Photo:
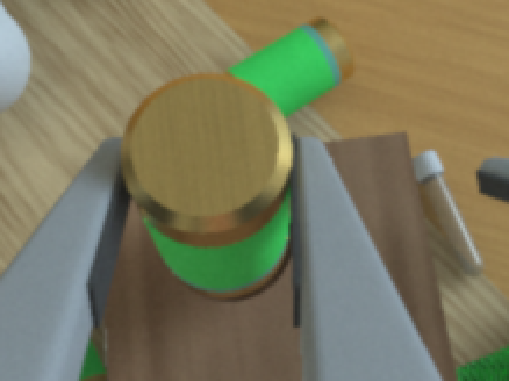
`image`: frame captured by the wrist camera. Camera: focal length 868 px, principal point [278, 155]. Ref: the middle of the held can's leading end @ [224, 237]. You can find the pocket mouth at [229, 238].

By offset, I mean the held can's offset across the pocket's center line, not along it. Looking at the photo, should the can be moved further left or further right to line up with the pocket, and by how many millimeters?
Further right, 1.0 mm
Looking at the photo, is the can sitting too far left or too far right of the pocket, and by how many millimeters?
Too far left, 1.0 mm
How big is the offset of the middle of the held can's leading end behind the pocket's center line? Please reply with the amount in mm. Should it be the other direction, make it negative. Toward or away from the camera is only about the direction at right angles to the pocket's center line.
-1.7
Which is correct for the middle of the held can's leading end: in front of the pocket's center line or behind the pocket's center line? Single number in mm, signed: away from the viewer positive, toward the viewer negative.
-1.7
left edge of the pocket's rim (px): [166, 251]
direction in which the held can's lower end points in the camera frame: [0.00, 0.35, 0.94]
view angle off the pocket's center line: 15°
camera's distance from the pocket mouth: 19.5 cm
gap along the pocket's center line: 7.8 mm
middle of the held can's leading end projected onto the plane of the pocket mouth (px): [226, 246]
